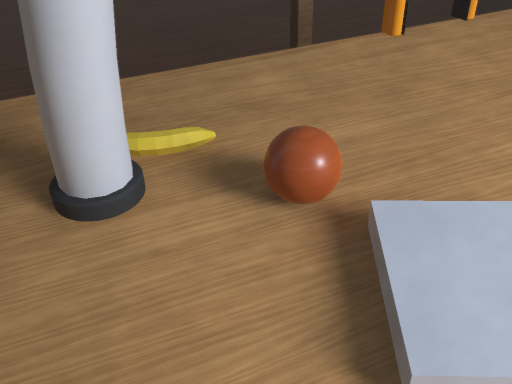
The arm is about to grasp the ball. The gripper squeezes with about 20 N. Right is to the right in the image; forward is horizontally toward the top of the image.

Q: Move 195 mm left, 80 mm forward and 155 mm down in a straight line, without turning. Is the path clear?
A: Yes
